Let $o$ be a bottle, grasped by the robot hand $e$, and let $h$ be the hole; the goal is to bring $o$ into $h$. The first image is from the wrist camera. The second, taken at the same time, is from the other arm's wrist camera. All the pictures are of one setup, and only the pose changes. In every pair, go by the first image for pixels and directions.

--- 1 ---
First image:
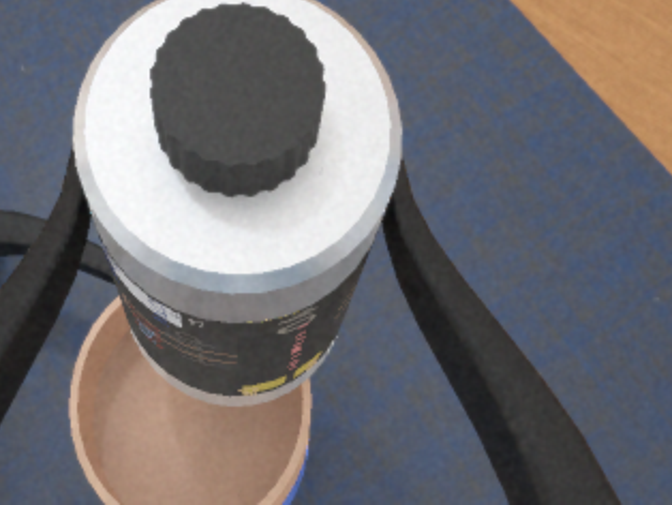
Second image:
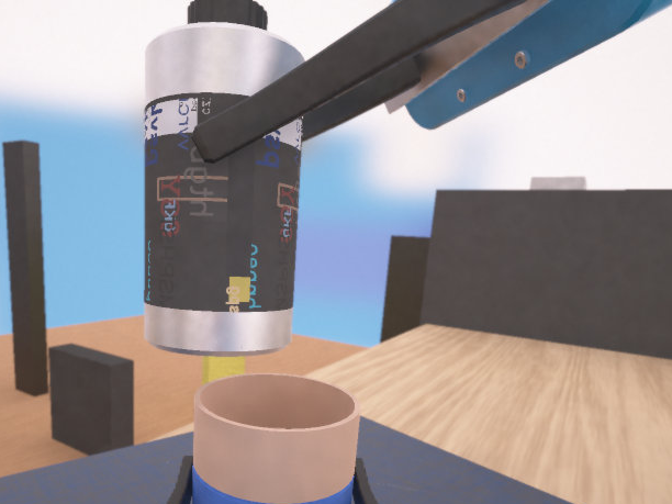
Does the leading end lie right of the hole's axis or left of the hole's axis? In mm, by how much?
11.3 mm right
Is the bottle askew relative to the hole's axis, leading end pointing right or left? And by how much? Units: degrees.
3° left
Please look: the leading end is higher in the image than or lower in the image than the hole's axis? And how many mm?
19.3 mm higher
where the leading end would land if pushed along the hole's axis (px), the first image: (237, 301)

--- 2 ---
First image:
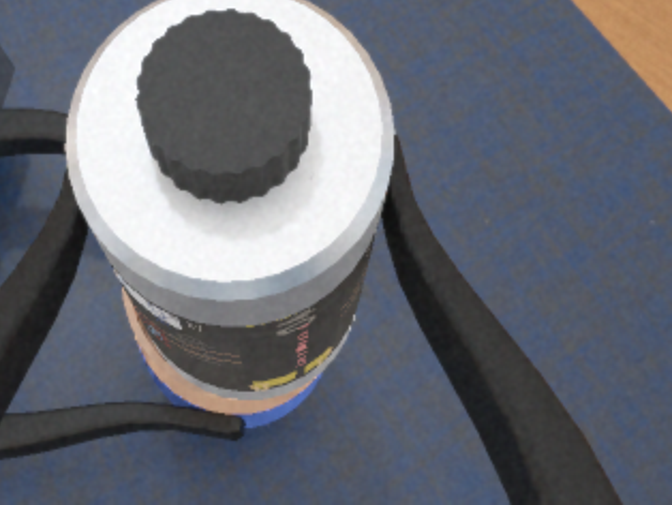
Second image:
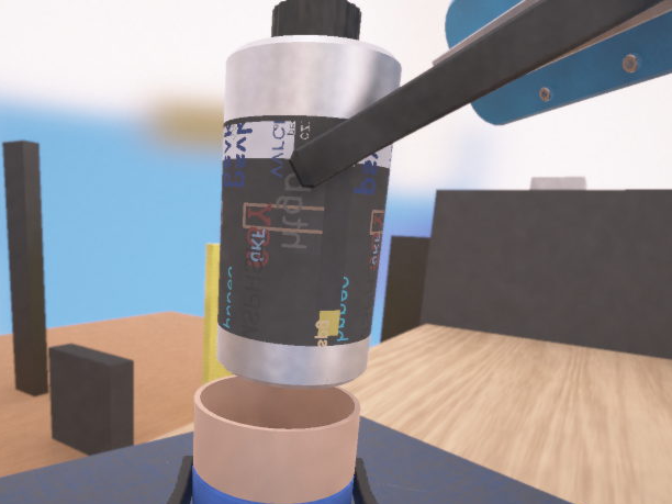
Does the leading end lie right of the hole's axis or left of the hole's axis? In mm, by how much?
2.4 mm right
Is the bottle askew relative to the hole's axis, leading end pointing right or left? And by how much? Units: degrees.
3° right
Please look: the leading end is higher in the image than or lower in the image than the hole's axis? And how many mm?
4.5 mm lower
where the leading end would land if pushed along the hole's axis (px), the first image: (246, 289)
